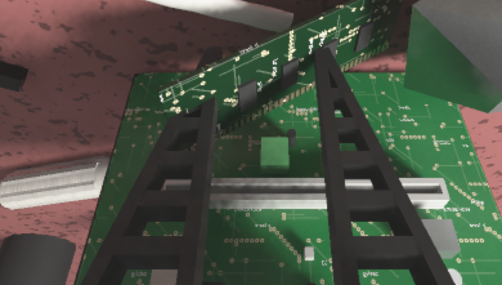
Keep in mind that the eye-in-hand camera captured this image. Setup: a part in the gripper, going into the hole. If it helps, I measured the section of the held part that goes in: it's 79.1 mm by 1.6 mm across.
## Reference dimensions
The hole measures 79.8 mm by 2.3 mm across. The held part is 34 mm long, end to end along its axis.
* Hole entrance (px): [303, 188]
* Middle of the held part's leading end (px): [294, 95]
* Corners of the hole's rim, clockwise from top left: [170, 184], [435, 184], [437, 193], [168, 193]
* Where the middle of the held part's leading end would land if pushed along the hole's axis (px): [293, 108]

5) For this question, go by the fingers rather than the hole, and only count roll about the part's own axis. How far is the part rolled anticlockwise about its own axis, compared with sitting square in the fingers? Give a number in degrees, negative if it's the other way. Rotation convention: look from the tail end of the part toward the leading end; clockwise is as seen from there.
31

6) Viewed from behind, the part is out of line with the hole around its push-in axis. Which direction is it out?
Counterclockwise

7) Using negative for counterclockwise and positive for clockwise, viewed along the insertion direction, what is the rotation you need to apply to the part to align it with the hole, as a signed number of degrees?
+31°

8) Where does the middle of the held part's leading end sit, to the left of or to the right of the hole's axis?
Left

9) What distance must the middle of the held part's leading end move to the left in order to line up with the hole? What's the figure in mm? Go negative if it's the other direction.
-5.6

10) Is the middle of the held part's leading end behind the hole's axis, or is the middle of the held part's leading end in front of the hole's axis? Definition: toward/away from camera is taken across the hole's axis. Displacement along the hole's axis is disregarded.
Behind

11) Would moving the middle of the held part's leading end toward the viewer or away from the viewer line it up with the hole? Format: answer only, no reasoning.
Toward
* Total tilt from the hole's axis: 0°
